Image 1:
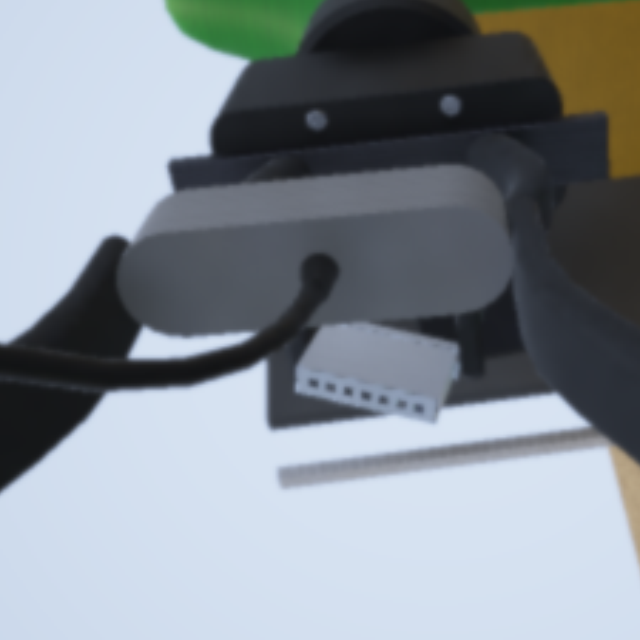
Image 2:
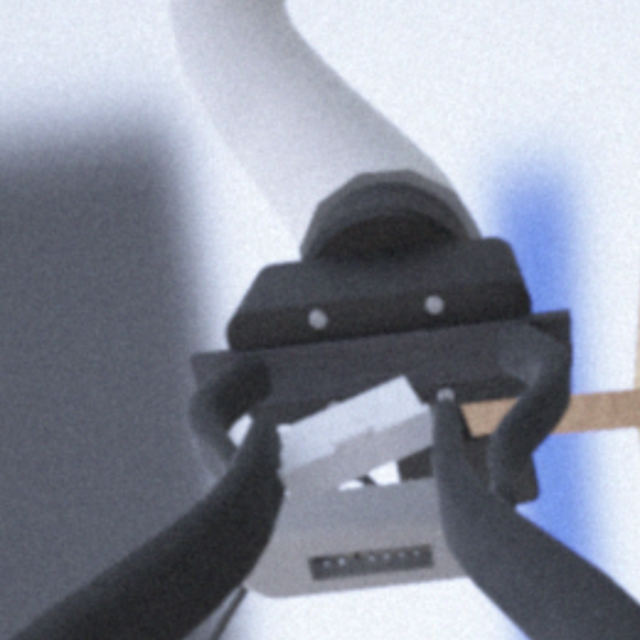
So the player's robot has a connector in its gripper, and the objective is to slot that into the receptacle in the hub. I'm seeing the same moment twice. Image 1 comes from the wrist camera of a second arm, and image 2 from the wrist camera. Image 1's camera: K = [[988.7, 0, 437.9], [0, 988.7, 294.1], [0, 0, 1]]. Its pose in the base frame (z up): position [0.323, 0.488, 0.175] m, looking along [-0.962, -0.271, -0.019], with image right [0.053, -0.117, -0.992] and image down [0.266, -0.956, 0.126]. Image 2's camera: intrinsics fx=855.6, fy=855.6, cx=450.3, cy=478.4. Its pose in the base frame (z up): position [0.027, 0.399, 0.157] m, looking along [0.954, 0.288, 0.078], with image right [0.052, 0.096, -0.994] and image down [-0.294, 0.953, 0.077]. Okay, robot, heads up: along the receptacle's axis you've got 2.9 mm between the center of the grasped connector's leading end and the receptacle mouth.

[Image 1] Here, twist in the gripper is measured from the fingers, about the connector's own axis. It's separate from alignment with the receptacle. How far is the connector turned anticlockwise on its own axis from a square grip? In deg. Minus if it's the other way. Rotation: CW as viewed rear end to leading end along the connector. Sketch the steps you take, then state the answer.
Across its leading end, its midline runs from (296, 379) to (436, 413)
Square in the fingers, that would run from (297, 392) to (437, 399)
So it's rolled about 13° anticlockwise
Answer: 13
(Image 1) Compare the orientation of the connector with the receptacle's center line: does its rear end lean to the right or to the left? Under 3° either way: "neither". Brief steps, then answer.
Leading end at (365, 395)
10 mm back along its center line: (382, 362)
If it were straight, that would be at (368, 363)
The difference has a component of 13.3 px to the right
At about 5.82 px/mm, that's 13.3 / 5.82 = 2.3 mm
Its rear end leans asin(2.3 / 10) = 13° that way, so its leading end points to the left
Answer: Right
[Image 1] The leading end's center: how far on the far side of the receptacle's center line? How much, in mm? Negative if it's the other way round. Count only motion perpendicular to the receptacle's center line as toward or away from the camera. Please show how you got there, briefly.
Leading end at (365, 395), receptacle at (330, 220)
Gap along the axis ≈ 2.9 mm
Pushed straight in, it lands at (364, 406)
Its miss has a component of 179.1 px further from the camera
Scale that way ≈ 5.68 px/mm
Offset = 179.1 / 5.68 = 31.5 mm
Answer: 31.5
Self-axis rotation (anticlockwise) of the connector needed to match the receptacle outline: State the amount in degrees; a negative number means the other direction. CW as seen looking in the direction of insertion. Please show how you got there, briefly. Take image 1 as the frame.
Across its leading end, its midline runs from (296, 379) to (436, 413)
Matched to the receptacle, that would run from (297, 392) to (437, 399)
So it's rolled about 13° anticlockwise
Answer: -13
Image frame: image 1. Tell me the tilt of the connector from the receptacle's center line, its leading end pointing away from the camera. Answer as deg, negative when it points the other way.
4
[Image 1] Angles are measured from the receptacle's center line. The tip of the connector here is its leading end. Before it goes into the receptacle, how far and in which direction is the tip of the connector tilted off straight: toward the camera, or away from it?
4° away from the camera
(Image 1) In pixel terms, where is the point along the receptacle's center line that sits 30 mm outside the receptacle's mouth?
(344, 149)
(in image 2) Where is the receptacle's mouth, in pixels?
(371, 562)
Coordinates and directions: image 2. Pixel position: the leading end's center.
(345, 417)
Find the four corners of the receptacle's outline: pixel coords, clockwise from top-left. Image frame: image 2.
(307, 557), (431, 543), (434, 567), (312, 581)
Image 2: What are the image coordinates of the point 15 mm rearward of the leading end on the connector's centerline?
(360, 453)
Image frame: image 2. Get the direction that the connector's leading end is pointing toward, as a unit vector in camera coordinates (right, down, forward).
[-0.27, -0.45, 0.85]
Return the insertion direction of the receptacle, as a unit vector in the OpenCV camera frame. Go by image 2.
[-0.03, -0.49, 0.87]
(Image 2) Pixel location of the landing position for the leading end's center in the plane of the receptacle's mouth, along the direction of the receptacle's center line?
(346, 410)
